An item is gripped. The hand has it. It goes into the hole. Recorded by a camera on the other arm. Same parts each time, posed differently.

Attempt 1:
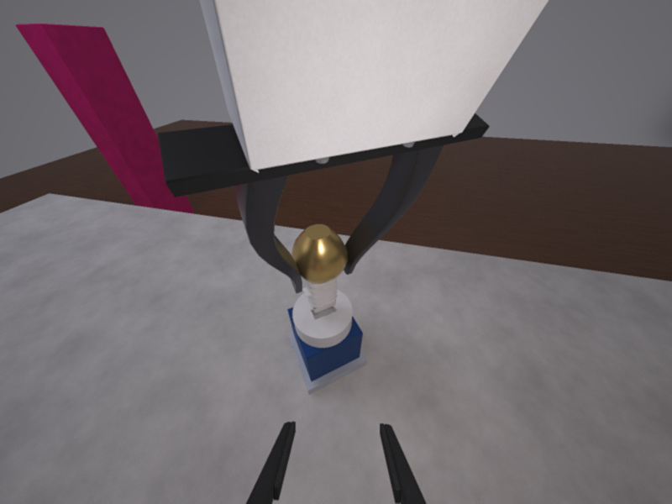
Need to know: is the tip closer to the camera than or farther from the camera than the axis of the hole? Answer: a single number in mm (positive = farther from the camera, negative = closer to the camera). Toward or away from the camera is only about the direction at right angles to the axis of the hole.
0.0
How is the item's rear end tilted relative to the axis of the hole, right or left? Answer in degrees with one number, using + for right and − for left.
0
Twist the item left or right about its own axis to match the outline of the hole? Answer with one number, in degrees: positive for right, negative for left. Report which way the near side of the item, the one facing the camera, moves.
0
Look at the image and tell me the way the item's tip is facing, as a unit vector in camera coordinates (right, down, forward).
[0.01, 0.74, 0.67]

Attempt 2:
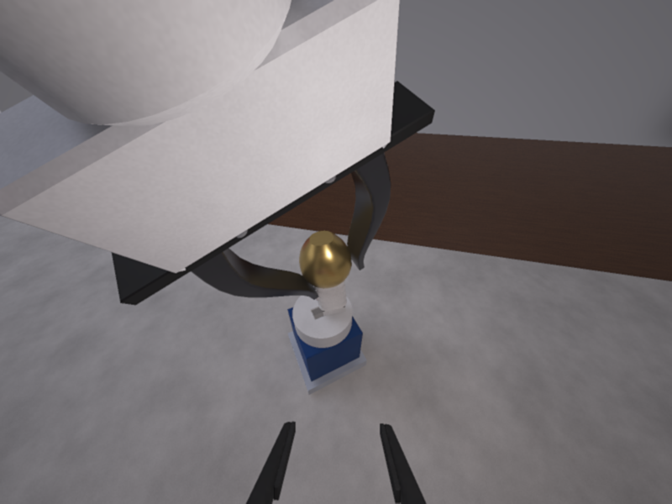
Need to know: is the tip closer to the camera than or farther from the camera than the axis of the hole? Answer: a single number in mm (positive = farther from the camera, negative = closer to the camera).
-1.1
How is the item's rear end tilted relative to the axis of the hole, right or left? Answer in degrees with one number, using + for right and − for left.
-5
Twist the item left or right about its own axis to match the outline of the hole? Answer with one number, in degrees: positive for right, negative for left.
16
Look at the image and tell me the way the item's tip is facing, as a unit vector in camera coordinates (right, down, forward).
[0.10, 0.76, 0.65]

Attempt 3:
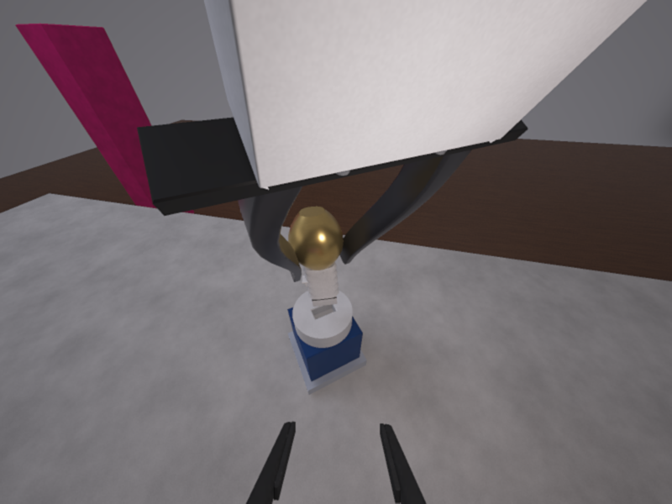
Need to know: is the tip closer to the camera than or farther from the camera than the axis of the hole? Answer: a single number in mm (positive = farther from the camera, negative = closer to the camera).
-4.9
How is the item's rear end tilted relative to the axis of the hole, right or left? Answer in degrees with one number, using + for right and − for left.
-3
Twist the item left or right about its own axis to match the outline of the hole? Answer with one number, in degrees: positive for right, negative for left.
21
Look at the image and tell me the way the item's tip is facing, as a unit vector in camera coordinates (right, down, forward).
[0.08, 0.84, 0.54]

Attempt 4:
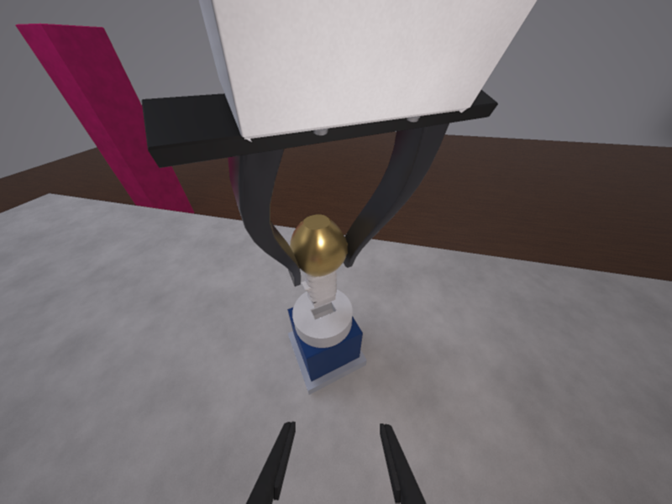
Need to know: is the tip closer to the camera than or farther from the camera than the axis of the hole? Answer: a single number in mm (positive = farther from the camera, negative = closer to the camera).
0.2
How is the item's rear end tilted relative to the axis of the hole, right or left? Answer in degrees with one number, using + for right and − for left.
0
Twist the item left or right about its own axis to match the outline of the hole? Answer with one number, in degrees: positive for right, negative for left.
0
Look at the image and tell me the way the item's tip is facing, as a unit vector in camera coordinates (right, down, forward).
[0.01, 0.74, 0.67]

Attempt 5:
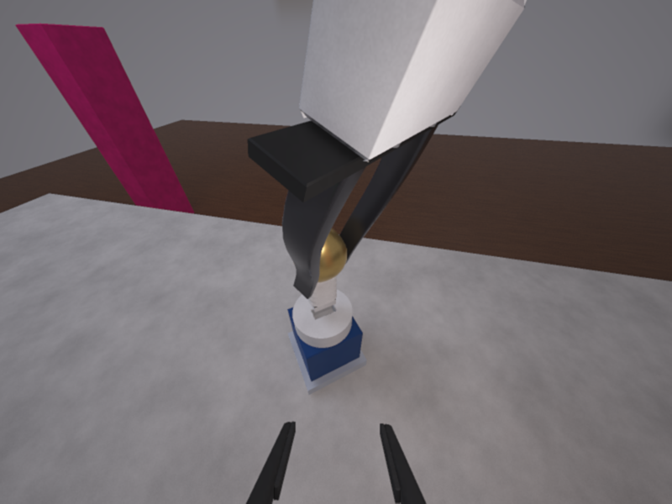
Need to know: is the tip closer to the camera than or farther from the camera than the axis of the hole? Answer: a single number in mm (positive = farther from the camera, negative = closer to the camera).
0.1
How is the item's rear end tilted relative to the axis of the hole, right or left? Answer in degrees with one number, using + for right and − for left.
0
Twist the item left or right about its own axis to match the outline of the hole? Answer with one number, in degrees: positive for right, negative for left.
0
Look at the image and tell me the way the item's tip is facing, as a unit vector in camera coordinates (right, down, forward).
[0.01, 0.75, 0.66]

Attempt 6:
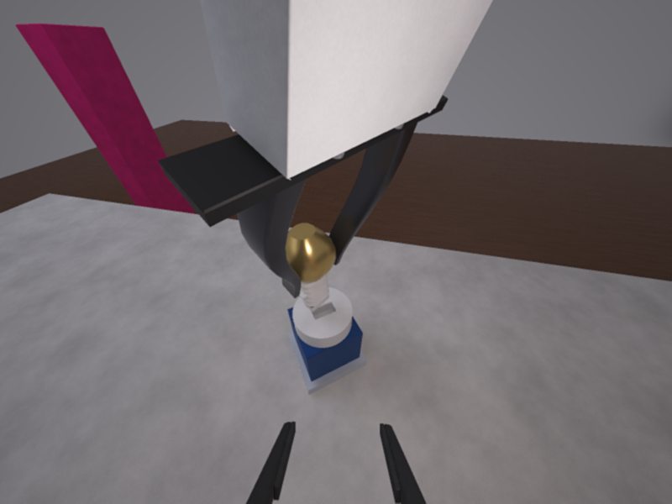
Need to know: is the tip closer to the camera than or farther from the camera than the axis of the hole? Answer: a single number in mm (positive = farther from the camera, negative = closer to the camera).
2.9
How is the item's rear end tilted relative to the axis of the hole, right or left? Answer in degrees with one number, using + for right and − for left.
-3
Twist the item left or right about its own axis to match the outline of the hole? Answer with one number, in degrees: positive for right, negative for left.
-20
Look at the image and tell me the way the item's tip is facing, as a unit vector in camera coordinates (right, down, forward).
[0.06, 0.71, 0.70]

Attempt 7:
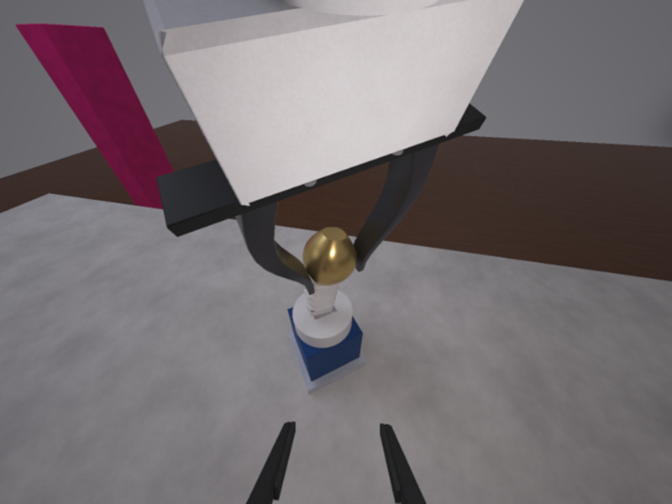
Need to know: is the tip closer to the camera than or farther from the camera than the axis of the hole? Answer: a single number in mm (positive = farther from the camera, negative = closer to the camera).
-2.9
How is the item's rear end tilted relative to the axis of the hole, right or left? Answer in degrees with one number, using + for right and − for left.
11
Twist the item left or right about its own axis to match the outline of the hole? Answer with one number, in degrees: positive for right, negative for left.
1
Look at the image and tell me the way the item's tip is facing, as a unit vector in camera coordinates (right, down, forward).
[-0.17, 0.78, 0.60]

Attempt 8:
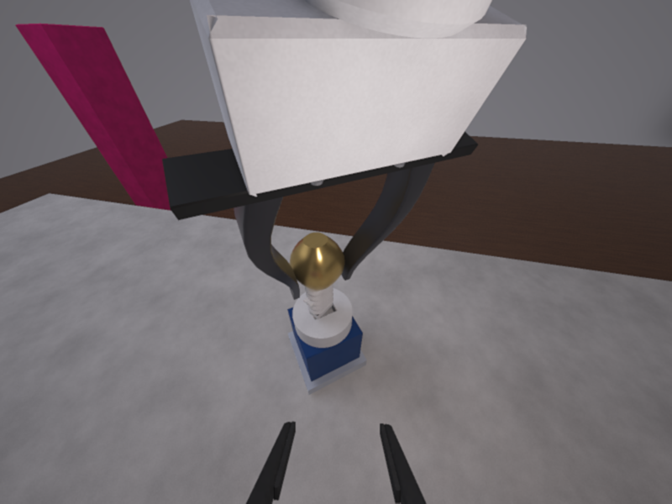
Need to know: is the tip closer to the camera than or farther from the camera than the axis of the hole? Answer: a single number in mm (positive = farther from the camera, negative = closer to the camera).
-0.3
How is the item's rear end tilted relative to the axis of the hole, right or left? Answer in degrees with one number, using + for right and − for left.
0
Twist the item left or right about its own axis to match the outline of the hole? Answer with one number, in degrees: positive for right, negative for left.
-24
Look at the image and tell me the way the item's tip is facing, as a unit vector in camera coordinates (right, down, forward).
[0.01, 0.74, 0.67]
